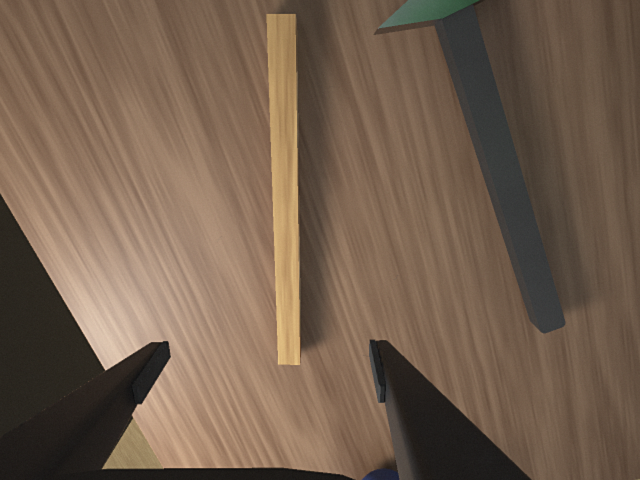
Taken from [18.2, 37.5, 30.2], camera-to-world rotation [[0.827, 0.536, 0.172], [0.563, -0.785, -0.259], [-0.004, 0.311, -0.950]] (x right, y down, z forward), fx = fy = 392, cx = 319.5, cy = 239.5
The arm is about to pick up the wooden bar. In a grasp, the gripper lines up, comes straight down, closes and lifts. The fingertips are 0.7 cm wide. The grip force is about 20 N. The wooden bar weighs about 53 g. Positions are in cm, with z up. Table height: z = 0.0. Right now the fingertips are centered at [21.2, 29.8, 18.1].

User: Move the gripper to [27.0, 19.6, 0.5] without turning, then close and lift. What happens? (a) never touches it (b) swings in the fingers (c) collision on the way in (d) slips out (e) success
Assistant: e

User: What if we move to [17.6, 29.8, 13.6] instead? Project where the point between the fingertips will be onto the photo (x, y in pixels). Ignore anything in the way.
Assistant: [214, 251]

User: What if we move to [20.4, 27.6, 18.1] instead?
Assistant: [218, 380]

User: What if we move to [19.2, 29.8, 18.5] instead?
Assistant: [218, 324]

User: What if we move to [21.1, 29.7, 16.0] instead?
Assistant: [273, 320]

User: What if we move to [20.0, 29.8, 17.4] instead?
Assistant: [244, 320]

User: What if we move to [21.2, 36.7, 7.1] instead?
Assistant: [356, 153]

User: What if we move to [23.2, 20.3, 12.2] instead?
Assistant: [225, 424]

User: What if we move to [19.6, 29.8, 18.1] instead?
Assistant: [230, 325]
